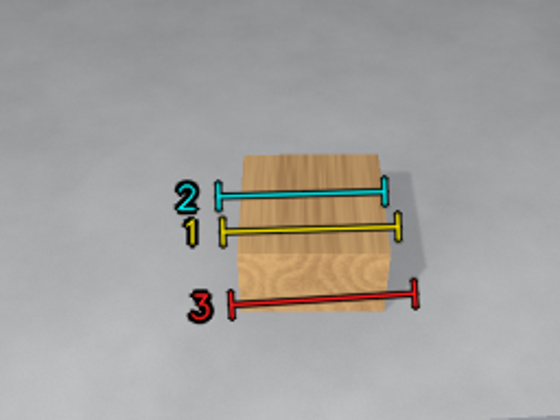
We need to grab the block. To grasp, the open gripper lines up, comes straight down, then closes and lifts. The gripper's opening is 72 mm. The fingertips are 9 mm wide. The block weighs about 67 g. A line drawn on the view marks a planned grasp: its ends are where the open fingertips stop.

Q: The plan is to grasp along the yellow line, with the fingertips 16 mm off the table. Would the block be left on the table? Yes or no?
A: No
